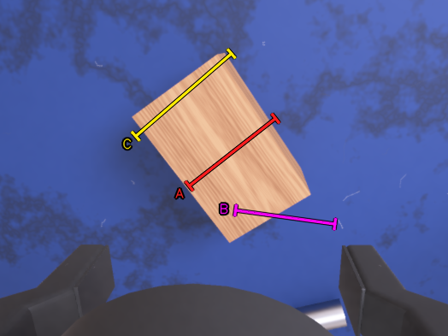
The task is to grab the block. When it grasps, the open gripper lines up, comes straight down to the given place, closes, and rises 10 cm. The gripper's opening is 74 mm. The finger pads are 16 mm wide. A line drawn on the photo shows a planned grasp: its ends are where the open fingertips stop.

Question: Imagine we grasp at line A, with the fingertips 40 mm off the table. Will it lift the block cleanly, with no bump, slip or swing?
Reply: Yes.
